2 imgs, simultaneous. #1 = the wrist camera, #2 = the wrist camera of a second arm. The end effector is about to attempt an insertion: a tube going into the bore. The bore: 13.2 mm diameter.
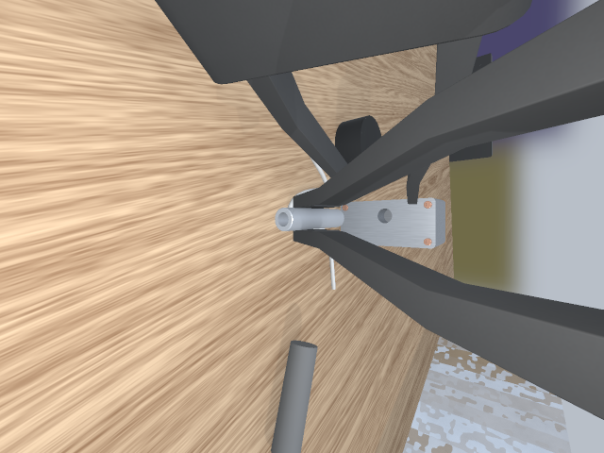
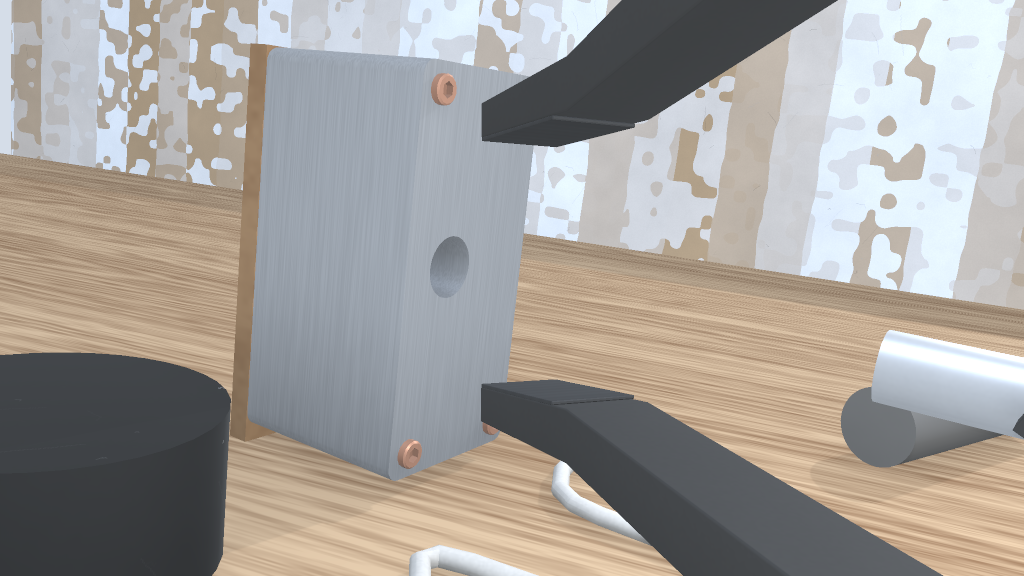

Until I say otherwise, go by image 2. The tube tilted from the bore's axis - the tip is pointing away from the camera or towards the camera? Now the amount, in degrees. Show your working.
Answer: If it were straight, the tube would be seen about 81° from end-on
It's seen about 81° from end-on
Its tail end leans 81 - 81 = 0°
Answer: 0 degrees
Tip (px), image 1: [336, 218]
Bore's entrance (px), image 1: [384, 215]
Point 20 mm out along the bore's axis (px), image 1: [376, 216]
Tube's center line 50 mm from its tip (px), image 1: [284, 219]
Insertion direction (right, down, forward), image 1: [0.61, -0.04, 0.80]
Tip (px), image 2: [881, 365]
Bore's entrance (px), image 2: [450, 267]
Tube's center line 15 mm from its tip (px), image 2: [987, 390]
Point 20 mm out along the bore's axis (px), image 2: [529, 285]
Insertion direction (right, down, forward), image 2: [-0.82, -0.19, 0.53]
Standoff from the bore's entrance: 86.3 mm
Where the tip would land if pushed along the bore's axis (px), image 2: [452, 266]
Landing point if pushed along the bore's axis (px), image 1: [384, 216]
